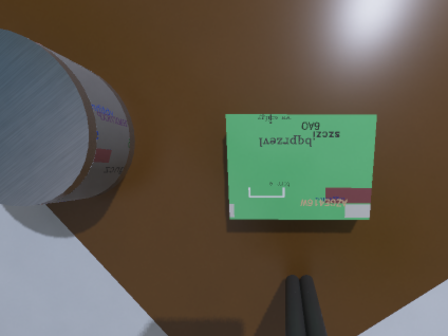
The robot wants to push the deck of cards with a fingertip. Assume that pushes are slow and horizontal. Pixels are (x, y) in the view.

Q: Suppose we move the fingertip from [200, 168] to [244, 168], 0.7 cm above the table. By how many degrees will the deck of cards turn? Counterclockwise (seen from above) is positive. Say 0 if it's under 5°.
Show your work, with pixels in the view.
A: In the view, it goes mostly right.
The center of mass is at [299, 169].
The push's line passes through the center of mass.
Pushing right, through the center of mass, slides it with almost no turn.
Answer: 0
